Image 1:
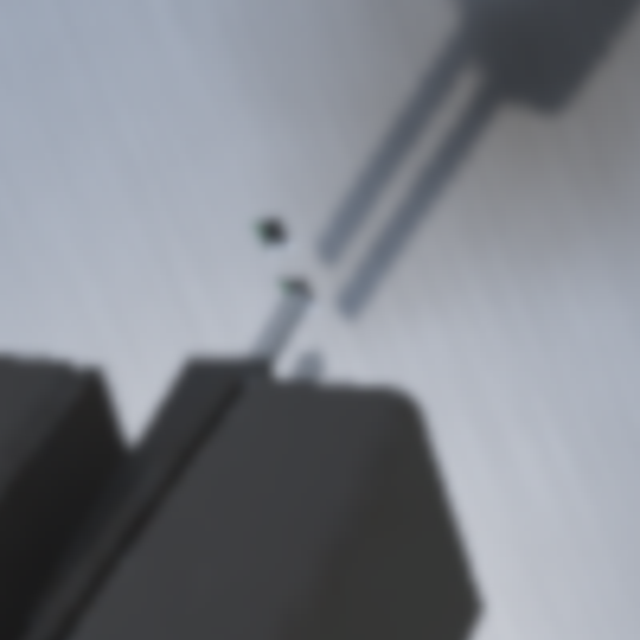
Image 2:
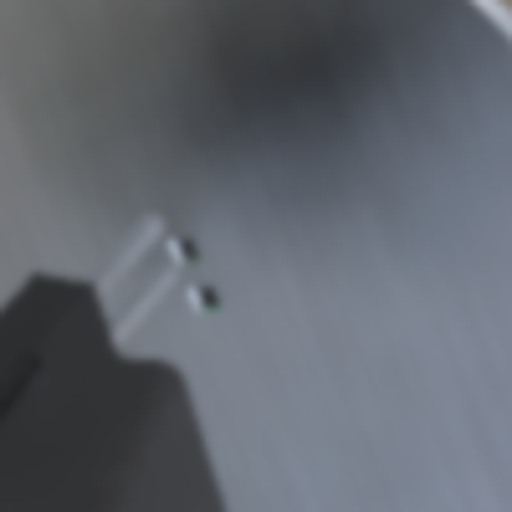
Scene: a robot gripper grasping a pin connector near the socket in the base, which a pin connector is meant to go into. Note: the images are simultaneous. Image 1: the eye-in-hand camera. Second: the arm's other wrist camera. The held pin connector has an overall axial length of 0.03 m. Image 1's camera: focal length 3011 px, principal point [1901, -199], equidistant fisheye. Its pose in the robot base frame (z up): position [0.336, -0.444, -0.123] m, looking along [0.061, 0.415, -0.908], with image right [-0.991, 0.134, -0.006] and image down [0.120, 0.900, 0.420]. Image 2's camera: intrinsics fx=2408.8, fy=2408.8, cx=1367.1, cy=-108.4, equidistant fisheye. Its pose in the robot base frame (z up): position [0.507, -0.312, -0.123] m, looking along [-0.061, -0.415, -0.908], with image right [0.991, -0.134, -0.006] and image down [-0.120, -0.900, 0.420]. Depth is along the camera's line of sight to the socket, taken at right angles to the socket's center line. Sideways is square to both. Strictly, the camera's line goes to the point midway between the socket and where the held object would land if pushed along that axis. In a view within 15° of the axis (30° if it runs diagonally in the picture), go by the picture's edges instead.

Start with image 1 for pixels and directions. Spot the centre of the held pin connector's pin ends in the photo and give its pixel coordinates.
[305, 329]
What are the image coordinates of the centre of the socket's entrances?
[284, 264]
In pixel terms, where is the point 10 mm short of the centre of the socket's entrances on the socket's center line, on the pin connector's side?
[196, 379]
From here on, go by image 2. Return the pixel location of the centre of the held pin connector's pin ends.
[162, 245]
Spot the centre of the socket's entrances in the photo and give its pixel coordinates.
[196, 275]
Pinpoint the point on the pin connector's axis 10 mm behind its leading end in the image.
[74, 344]
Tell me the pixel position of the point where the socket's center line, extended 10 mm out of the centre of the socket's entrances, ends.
[129, 370]
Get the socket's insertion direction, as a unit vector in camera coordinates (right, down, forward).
[0.01, -0.42, 0.91]
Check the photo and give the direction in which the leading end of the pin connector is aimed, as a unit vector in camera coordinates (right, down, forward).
[0.16, -0.46, 0.87]
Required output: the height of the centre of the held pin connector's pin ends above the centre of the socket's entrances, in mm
1.3 mm
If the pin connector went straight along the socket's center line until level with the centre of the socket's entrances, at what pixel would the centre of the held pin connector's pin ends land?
[170, 234]
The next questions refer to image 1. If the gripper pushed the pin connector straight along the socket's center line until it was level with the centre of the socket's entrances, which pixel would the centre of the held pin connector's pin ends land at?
[316, 315]
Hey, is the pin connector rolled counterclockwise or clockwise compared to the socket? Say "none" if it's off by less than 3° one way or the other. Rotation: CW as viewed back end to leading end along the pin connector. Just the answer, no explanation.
Clockwise
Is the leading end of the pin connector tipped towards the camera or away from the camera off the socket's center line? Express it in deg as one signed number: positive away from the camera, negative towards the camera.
8
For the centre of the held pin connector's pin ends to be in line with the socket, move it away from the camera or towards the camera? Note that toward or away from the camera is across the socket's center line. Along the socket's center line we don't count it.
Towards
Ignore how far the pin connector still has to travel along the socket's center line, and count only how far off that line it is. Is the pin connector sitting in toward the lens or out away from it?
out
